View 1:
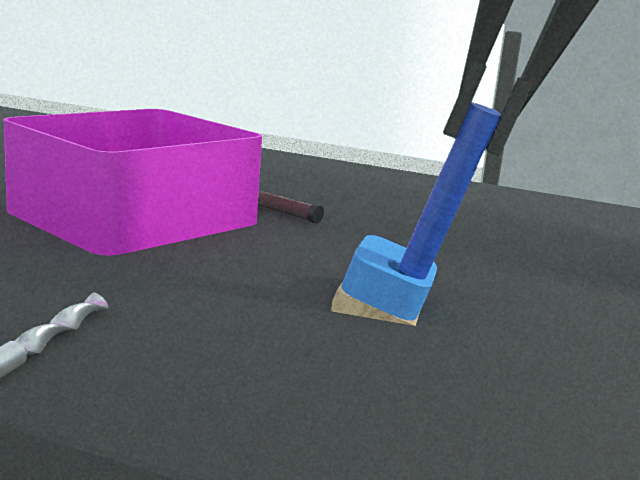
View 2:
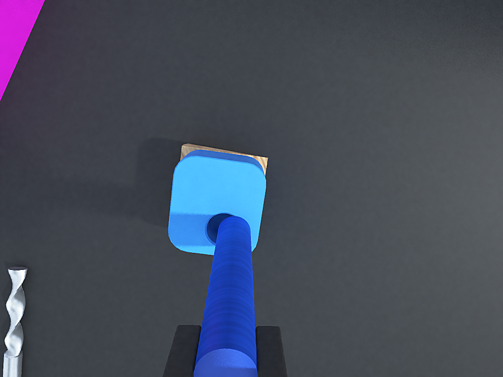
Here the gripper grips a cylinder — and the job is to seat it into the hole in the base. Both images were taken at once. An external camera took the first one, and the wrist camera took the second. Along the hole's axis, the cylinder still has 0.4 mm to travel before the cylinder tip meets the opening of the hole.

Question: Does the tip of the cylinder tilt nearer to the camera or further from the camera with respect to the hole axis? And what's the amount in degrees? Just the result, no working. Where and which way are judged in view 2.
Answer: Nearer, 1.9°
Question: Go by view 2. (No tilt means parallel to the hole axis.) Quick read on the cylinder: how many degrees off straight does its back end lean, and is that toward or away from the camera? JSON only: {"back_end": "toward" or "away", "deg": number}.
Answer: {"back_end": "away", "deg": 1.9}
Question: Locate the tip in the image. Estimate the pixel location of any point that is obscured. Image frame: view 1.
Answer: (412, 271)
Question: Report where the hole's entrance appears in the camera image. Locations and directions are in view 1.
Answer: (402, 268)
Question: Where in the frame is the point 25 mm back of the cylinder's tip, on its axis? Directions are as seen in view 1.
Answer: (429, 233)
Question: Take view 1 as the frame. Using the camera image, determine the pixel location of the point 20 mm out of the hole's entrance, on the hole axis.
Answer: (416, 237)
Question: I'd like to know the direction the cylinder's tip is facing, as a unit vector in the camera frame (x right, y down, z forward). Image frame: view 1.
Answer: [-0.34, 0.86, 0.38]
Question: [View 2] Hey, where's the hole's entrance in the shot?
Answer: (223, 230)
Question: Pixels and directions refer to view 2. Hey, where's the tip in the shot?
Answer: (234, 231)
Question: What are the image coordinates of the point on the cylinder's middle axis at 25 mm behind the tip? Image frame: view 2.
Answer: (233, 252)
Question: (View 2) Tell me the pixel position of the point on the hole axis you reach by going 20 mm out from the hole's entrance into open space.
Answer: (221, 244)
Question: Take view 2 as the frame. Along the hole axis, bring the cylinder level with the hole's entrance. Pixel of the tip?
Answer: (234, 231)
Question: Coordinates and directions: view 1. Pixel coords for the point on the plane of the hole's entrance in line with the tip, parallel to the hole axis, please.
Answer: (412, 272)
